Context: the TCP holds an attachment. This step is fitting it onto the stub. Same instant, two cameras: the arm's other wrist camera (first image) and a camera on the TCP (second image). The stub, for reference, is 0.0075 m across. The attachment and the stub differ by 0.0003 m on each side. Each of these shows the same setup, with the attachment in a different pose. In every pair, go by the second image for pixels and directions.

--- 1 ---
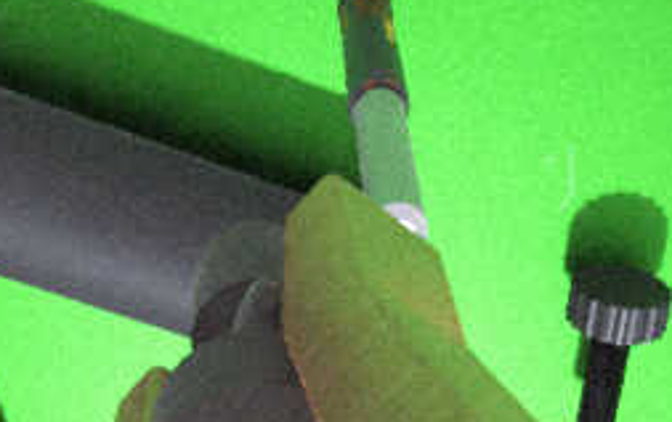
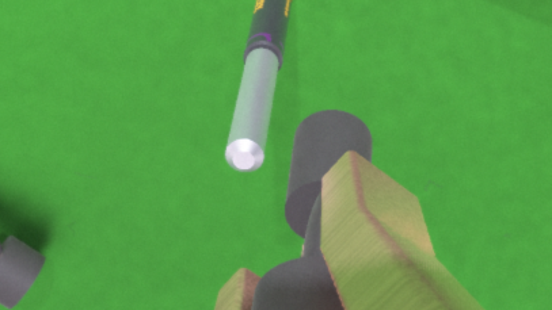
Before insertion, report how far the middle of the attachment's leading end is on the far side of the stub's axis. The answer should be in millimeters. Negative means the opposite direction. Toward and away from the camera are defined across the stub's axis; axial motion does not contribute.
-7.3
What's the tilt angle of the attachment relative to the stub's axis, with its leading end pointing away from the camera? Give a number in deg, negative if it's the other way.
-7
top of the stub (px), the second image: [243, 160]

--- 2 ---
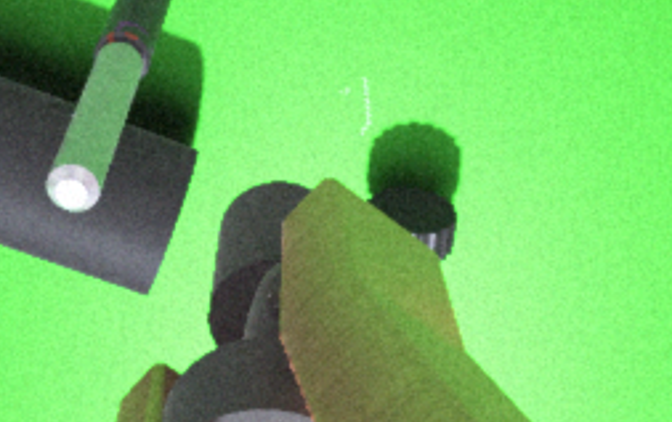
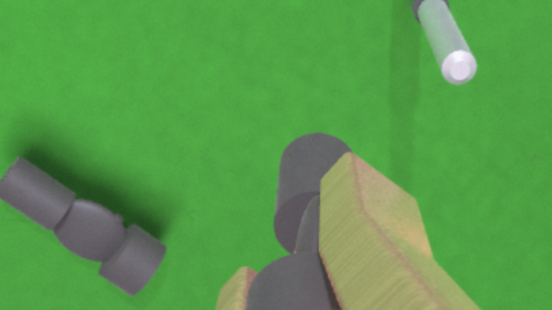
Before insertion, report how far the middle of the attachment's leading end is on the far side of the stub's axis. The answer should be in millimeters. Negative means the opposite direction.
0.9
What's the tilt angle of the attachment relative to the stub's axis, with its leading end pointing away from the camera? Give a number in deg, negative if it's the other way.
-4
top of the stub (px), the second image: [460, 70]
